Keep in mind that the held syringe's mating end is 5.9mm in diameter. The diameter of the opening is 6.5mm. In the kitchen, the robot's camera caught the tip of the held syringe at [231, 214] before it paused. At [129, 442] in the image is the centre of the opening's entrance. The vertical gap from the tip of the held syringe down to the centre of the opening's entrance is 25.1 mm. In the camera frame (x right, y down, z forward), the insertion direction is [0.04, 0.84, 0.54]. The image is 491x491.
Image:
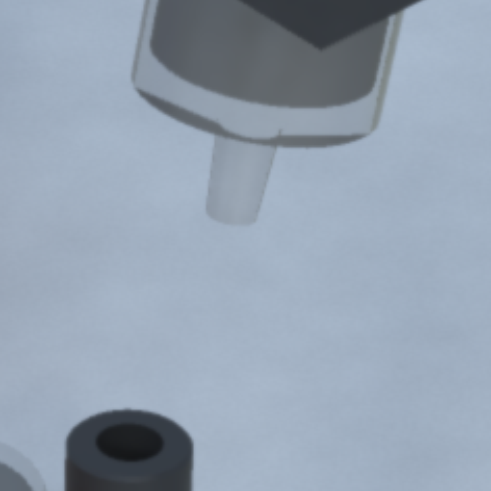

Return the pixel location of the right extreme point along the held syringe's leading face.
[256, 218]
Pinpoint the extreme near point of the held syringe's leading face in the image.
[231, 225]
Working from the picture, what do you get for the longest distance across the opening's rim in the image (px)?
68
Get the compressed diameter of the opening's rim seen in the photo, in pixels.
38
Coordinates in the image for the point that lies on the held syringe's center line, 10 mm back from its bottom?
[251, 116]
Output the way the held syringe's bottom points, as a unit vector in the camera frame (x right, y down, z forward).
[-0.12, 0.89, 0.45]
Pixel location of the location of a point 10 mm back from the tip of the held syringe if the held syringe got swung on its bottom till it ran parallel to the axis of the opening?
[235, 120]
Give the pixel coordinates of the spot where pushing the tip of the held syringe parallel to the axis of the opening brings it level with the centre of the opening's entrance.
[220, 439]
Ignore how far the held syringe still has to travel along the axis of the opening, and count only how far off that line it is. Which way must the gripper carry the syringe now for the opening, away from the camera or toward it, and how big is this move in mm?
Toward the camera, 1.2 mm.
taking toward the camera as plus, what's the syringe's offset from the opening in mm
-1.2 mm
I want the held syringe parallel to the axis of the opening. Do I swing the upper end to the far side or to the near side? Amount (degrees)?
7° to the near side
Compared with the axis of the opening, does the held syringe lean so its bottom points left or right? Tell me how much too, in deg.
8° left
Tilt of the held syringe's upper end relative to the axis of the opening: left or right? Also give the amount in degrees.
8° right
